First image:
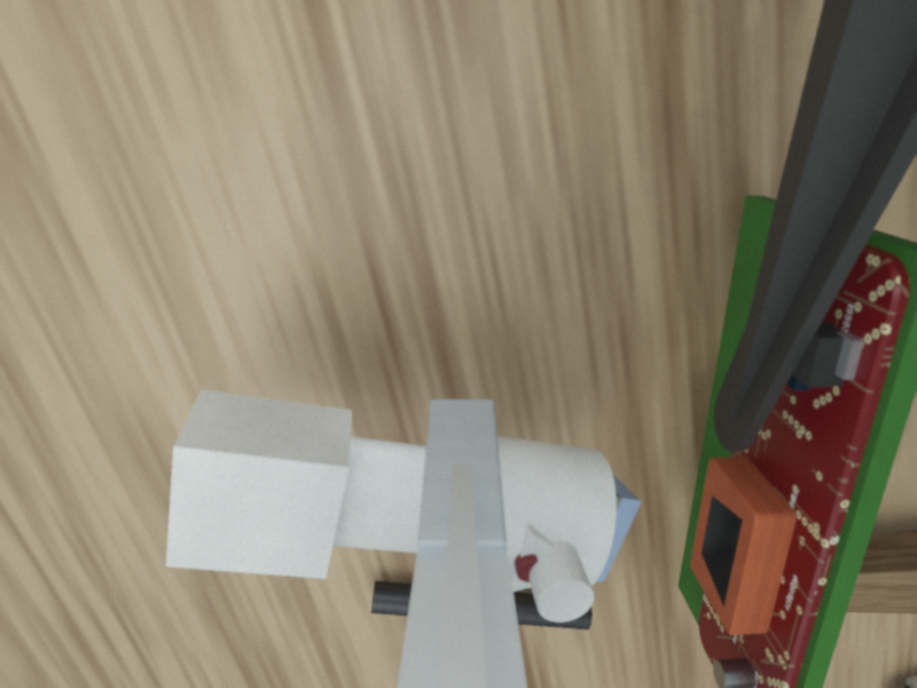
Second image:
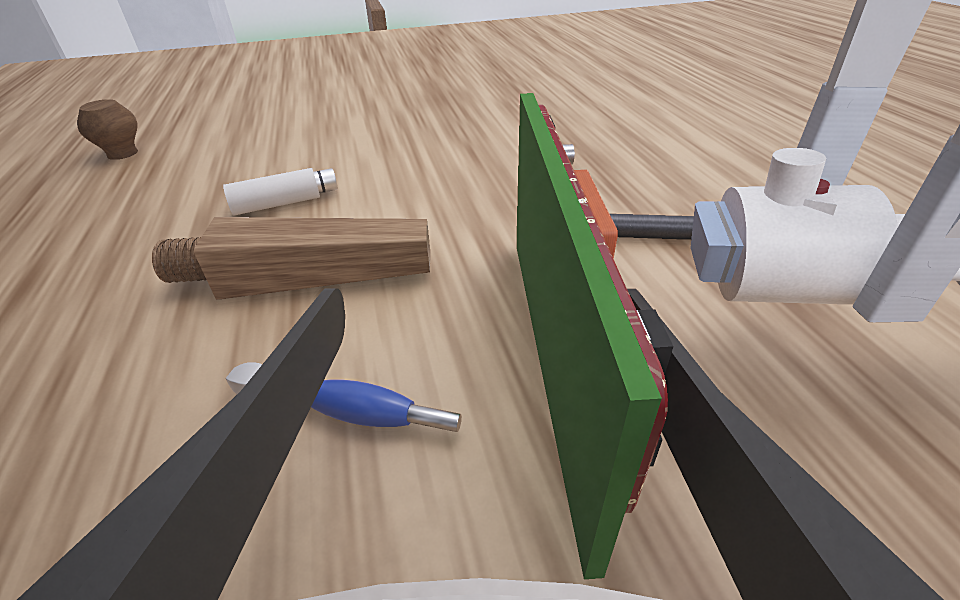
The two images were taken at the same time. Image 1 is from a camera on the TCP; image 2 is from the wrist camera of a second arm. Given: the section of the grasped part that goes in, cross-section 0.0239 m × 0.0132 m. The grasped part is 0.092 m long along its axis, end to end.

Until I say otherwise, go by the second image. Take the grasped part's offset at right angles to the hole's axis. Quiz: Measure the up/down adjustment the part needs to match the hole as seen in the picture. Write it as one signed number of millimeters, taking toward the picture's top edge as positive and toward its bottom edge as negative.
+4.5 mm
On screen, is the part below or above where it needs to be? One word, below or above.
below
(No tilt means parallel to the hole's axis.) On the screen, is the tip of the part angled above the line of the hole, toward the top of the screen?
Yes
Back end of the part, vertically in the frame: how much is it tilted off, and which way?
4°, down
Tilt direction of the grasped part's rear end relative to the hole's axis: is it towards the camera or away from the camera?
Towards
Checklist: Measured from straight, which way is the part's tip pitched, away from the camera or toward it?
The tip is pitched 14° away from the camera.
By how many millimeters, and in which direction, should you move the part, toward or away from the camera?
5.9 mm away from the camera
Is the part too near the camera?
Yes
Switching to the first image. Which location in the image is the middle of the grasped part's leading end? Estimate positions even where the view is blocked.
[612, 522]
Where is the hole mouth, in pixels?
[719, 544]
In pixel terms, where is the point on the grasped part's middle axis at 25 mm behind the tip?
[509, 510]
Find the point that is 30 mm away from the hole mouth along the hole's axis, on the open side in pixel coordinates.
[593, 549]
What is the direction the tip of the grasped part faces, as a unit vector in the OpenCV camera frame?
[0.96, 0.16, 0.22]
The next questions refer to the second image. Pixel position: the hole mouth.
[596, 233]
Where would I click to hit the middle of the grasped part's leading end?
[698, 243]
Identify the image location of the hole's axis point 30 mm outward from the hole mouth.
[702, 227]
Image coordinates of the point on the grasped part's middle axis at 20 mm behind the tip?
[779, 244]
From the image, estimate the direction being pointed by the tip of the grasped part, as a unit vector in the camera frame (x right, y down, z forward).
[-0.98, -0.03, 0.21]
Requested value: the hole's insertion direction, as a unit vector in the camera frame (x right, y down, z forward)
[-1.00, 0.06, -0.03]
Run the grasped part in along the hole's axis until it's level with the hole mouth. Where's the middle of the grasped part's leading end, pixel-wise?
[602, 249]
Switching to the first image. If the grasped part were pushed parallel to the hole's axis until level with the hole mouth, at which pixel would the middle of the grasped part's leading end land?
[723, 517]
